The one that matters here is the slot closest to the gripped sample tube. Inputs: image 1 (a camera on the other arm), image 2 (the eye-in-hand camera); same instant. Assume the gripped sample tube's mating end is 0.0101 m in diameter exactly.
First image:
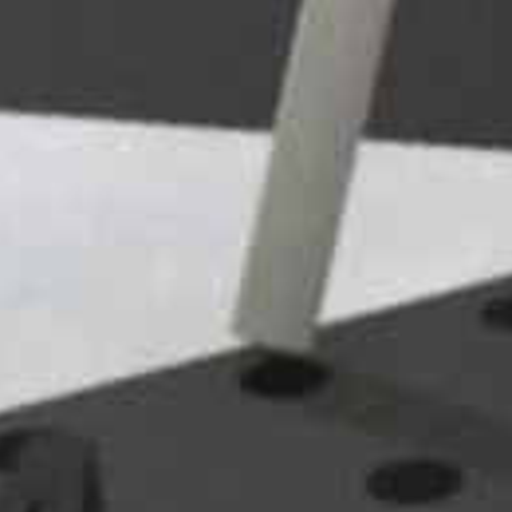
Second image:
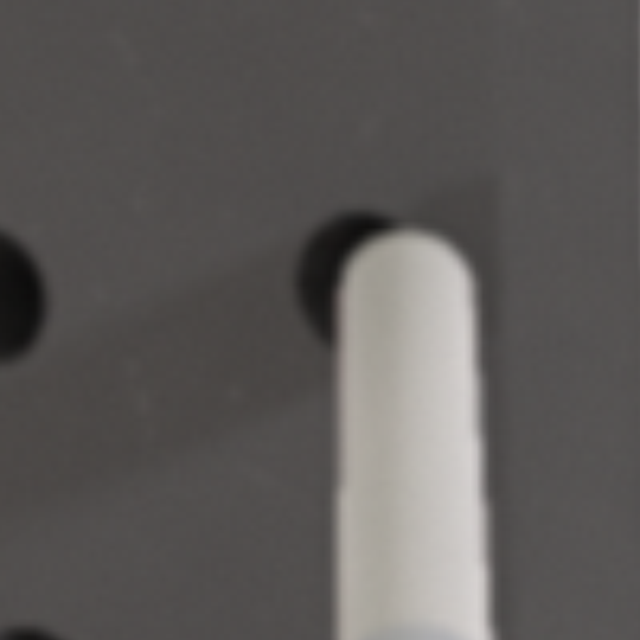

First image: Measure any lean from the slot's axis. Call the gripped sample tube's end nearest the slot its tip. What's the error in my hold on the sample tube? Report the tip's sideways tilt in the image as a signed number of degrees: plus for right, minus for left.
-19°
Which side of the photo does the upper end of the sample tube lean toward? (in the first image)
The right.
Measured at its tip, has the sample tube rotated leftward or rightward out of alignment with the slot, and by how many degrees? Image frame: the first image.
Leftward, 19°
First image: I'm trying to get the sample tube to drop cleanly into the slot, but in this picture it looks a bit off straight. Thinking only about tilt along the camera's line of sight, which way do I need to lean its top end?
Toward the camera
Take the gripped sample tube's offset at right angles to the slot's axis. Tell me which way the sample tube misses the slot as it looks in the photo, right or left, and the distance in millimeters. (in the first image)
Left, 1.5 millimeters
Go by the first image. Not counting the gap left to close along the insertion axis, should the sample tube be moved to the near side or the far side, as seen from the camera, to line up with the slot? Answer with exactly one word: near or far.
near
